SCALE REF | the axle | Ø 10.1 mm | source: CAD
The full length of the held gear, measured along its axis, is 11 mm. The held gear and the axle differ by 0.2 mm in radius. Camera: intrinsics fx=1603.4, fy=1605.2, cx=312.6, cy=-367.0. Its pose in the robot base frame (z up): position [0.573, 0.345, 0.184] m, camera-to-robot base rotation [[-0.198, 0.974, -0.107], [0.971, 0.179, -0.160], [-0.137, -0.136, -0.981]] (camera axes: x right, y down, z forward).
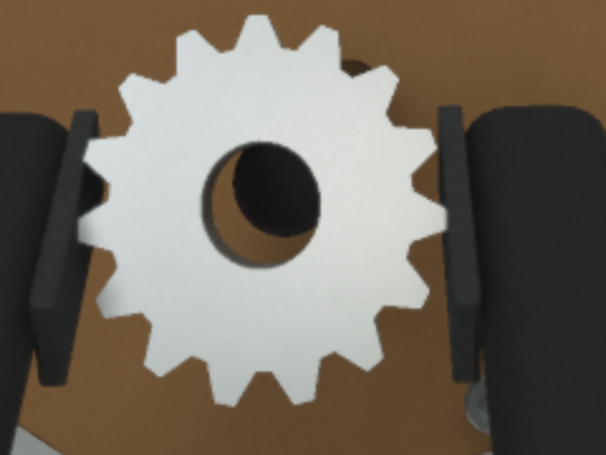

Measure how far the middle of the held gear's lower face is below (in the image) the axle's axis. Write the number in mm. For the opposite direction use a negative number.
-0.1
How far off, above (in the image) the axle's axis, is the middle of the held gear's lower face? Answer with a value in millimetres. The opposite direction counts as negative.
0.1
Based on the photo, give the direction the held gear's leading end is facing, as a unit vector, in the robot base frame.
[0.21, -0.06, -0.98]
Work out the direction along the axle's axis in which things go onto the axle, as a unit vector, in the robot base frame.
[0.00, 0.00, -1.00]
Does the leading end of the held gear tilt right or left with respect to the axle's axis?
left
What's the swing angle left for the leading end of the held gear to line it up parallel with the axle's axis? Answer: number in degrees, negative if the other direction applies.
-6
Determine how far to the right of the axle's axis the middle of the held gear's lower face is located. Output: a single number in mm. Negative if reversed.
0.0
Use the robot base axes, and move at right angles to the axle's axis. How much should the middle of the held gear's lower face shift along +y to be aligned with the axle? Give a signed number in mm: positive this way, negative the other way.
0.0
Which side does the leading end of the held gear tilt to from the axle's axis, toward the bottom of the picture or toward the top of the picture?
down
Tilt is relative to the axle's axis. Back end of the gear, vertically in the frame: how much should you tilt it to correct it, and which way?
11°, down
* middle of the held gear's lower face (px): [268, 202]
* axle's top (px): [281, 185]
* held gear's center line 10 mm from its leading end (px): [261, 204]
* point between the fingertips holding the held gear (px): [269, 144]
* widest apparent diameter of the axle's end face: 89 px
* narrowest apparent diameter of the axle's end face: 84 px
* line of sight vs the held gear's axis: 4°
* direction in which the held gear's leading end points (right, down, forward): [0.04, 0.32, 0.95]
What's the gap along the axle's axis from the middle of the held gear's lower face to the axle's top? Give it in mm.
Unclear from nearly end-on: roughly 4 to 22 mm. A side view would help.
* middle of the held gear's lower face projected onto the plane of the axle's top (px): [282, 184]
